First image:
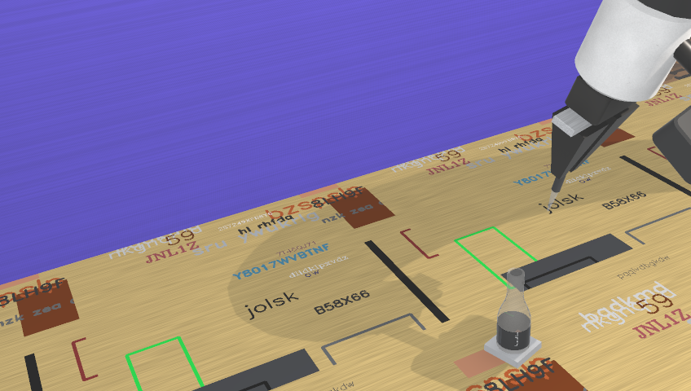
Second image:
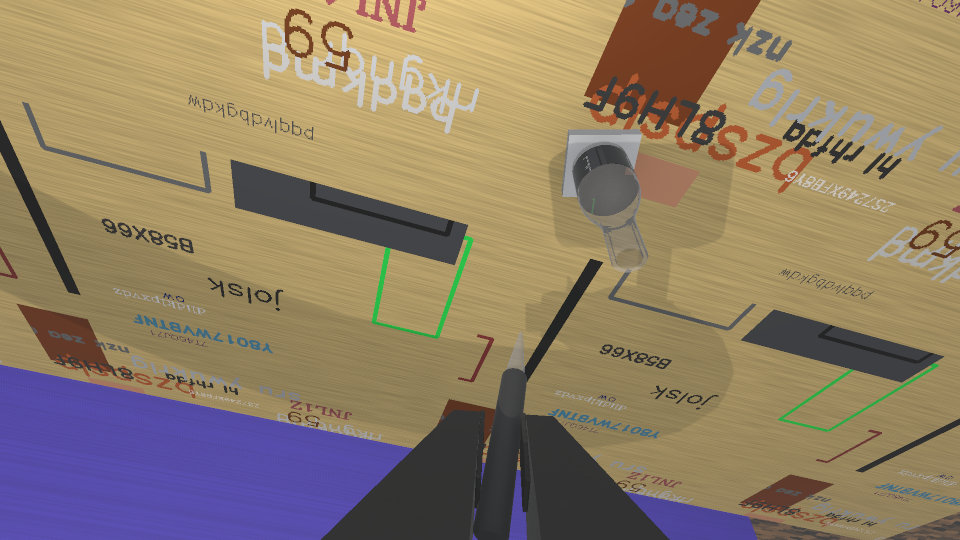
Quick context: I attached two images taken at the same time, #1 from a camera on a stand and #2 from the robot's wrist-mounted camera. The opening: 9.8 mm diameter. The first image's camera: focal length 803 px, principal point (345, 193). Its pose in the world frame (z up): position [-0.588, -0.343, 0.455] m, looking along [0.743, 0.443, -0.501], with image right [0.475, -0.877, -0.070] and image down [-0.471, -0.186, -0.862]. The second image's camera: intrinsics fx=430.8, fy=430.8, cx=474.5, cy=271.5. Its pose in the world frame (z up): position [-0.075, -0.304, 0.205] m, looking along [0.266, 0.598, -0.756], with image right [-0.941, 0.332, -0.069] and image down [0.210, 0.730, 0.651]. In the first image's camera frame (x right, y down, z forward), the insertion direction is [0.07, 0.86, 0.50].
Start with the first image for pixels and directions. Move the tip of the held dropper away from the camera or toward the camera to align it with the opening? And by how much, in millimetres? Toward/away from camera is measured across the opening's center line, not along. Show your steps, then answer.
The first image: tip at (547, 210), opening at (516, 272)
The second image: tip at (521, 333), opening at (629, 258)
Let g be the gap along the axis, d the offset away from the first image's camera, and s the offset to the right in the first image
s ≈ 21.4 mm
In the first image it looks 49.7 mm out along the axis: 0.81 g + 0.59 d - 0.01 s = 49.7
In the second image it looks -36.7 mm across the axis (right is positive): -0.99 d - 0.16 s = -36.7
Solving: g = 37.1 mm, d = 33.6 mm
So: Toward, 33.6 mm
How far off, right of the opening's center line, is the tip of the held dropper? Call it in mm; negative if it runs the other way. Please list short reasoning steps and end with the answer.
Tip at (547, 210), opening at (516, 272)
Gap along the axis ≈ 37.2 mm
Pushed straight in, it lands at (545, 250)
Its miss has a component of 27.6 px right
Scale that way ≈ 1.29 px/mm
Offset = 27.6 / 1.29 = 21.4 mm
So: 21.4
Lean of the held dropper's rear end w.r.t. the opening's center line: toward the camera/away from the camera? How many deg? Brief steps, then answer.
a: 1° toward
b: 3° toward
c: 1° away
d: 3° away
If it were straight, the held dropper would be seen about 59° from end-on
It's seen about 58° from end-on
Its rear end leans 59 - 58 = 1° toward the camera, so its tip points away from the camera
So: a
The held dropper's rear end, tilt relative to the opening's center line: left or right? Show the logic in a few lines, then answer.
Tip at (547, 210)
20 mm back along its center line: (555, 190)
If it were straight, that would be at (549, 189)
The difference has a component of 6.5 px right
At about 1.33 px/mm, that's 6.5 / 1.33 = 4.9 mm
Its rear end leans asin(4.9 / 20) = 14° that way, so its tip points left
So: Right
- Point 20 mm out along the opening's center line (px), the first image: (517, 251)
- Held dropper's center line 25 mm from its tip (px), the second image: (512, 389)
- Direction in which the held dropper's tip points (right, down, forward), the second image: [0.18, -0.46, 0.87]
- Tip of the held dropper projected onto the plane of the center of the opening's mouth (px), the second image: (520, 257)
